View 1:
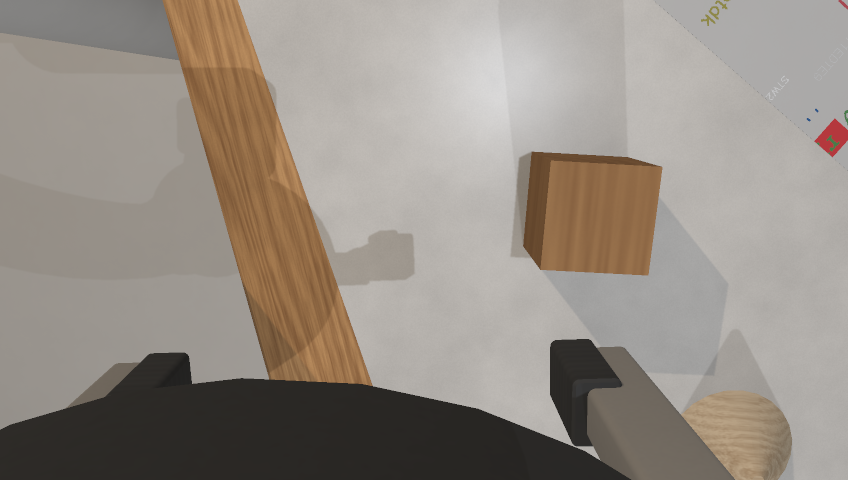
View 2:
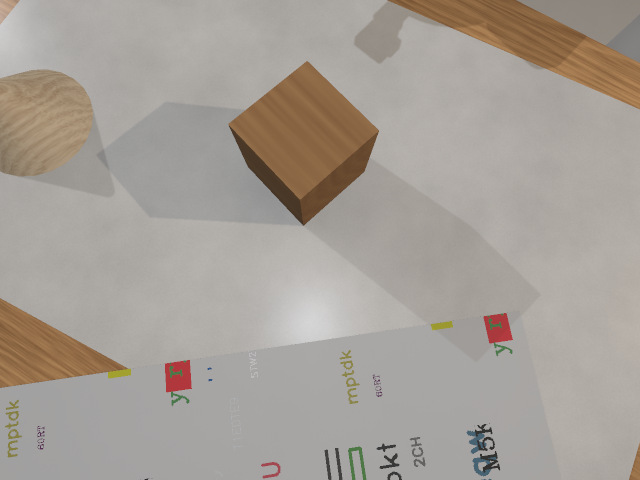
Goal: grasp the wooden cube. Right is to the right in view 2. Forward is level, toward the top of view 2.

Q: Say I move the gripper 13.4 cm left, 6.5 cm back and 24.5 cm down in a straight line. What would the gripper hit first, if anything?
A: The table
